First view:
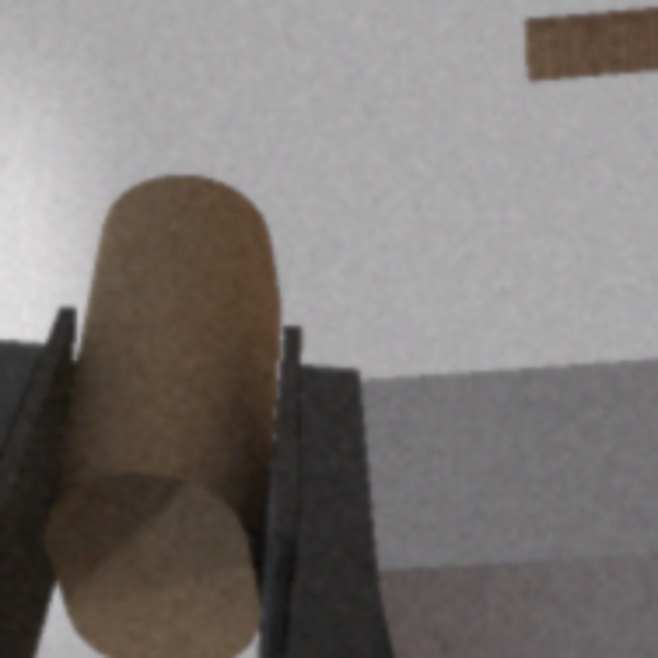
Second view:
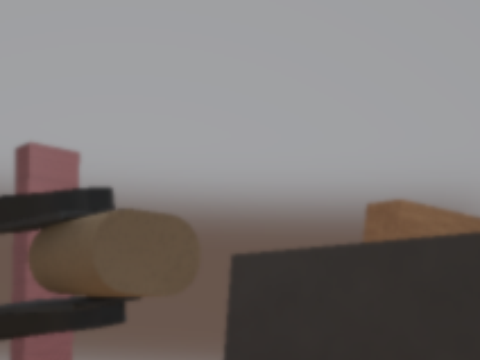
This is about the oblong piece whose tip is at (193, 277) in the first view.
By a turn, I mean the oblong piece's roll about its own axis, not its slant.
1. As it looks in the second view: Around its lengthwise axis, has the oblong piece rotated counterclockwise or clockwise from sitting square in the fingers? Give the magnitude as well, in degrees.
11° clockwise

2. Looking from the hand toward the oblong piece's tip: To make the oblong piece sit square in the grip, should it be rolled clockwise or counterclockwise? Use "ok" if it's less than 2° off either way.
Clockwise

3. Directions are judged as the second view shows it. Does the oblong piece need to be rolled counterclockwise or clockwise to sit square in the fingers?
Counterclockwise
